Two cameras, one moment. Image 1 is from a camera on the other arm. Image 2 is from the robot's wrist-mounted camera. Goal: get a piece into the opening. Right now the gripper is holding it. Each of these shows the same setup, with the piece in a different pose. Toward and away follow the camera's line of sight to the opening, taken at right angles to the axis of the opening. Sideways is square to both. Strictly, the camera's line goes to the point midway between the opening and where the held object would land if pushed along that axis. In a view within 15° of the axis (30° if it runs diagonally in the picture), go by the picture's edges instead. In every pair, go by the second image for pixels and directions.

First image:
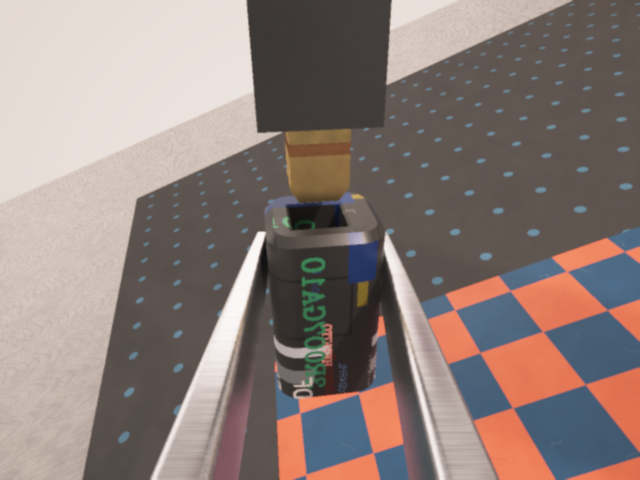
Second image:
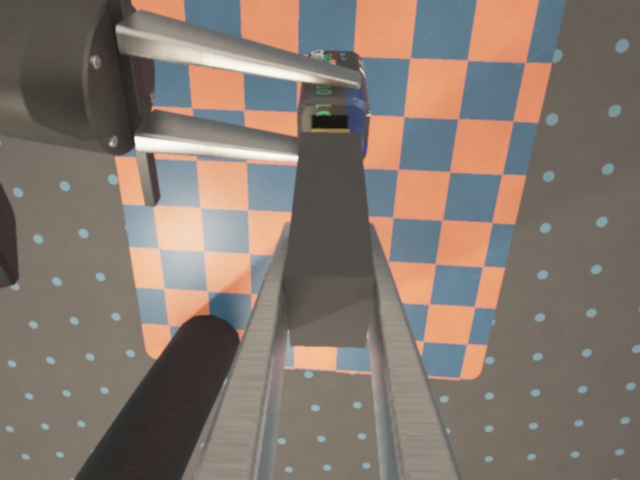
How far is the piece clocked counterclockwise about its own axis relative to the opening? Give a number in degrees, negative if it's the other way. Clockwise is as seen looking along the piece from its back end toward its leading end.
0
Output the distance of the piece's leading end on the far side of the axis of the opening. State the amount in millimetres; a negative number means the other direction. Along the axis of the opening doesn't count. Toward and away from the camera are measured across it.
0.0
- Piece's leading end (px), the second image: (330, 140)

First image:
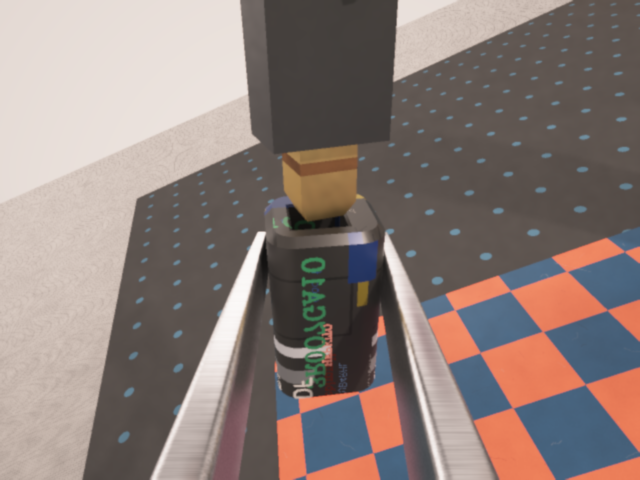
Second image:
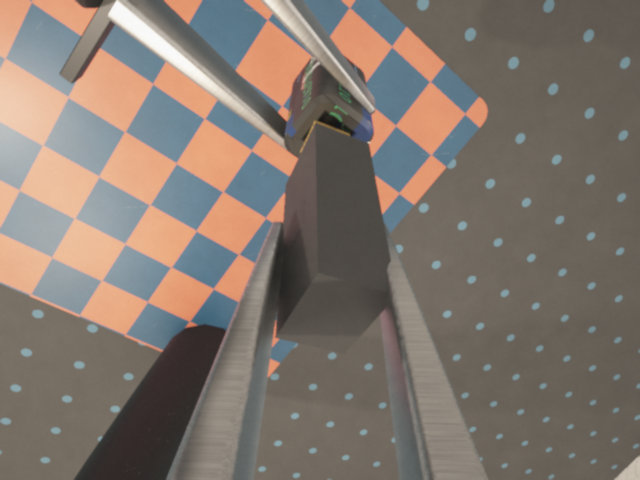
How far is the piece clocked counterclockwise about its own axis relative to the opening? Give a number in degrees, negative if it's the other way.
+14
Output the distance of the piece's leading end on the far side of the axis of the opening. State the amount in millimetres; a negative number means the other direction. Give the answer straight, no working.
-0.8
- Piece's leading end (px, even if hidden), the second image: (324, 136)

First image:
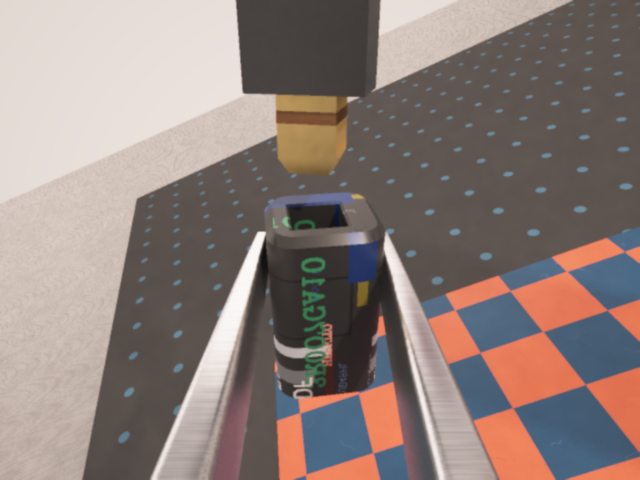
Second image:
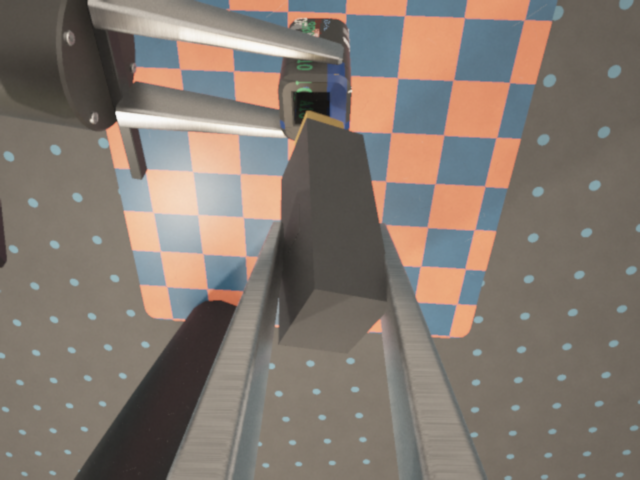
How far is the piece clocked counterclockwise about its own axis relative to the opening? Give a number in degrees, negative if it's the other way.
-21
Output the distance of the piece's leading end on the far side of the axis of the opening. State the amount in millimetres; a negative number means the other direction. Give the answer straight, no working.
-0.6
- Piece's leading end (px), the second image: (317, 125)

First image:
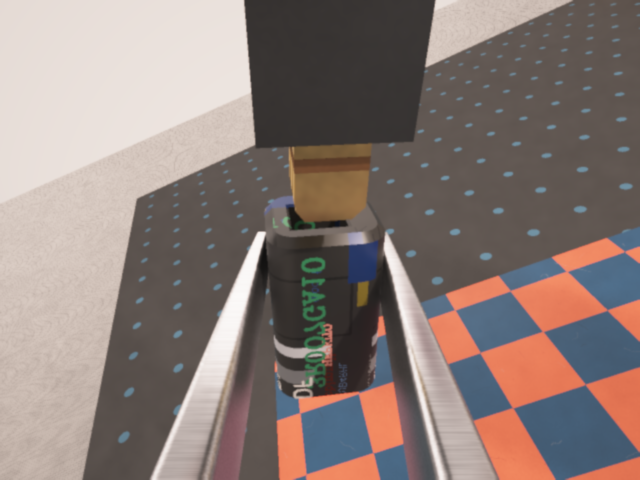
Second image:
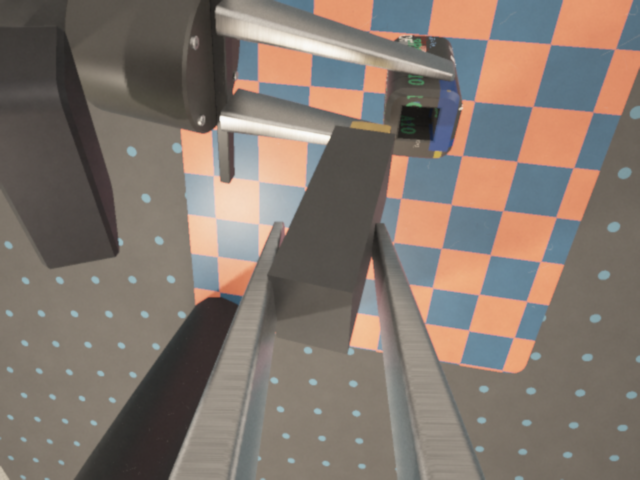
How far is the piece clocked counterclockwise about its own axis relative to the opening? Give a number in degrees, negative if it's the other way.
0
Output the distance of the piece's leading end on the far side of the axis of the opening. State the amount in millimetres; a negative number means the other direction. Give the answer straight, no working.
-2.2
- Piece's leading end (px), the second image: (372, 134)

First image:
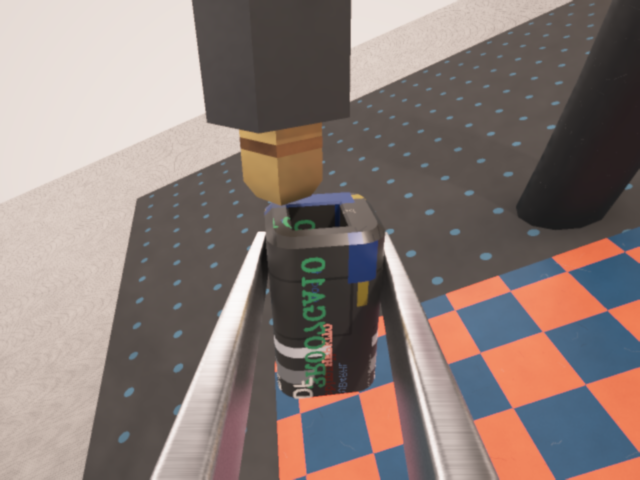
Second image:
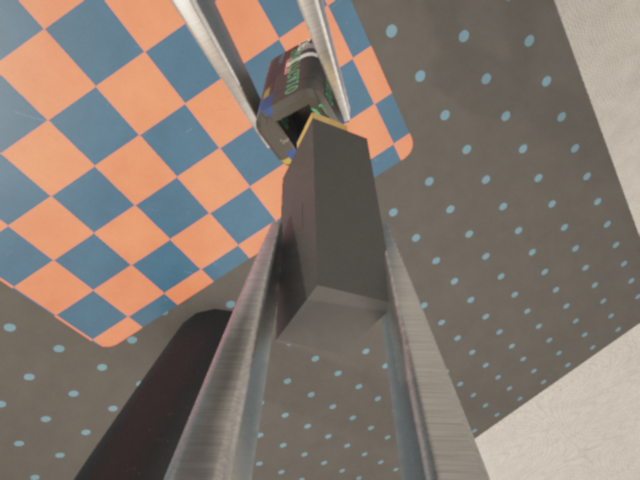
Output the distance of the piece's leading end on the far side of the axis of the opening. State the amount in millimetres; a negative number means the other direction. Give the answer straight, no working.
-4.2
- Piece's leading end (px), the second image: (321, 127)

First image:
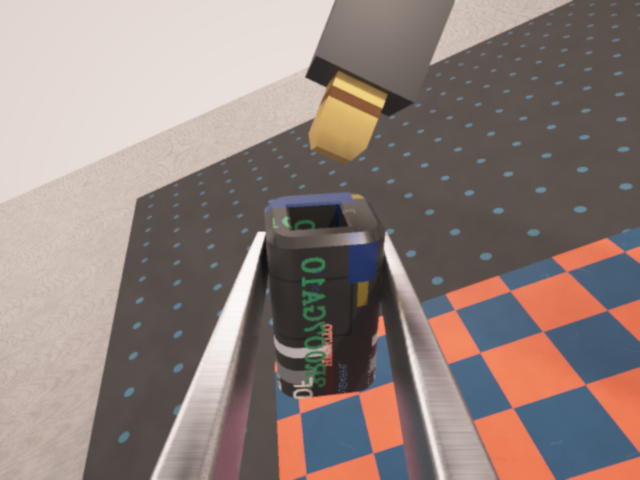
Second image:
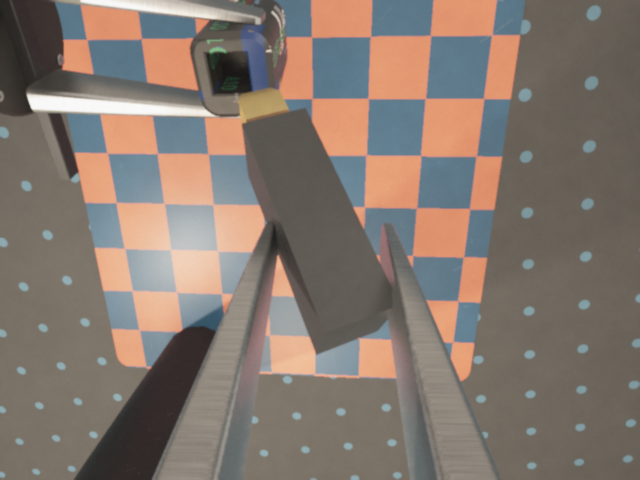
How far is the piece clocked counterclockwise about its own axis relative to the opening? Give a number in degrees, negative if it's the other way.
-2
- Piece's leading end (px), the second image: (256, 101)
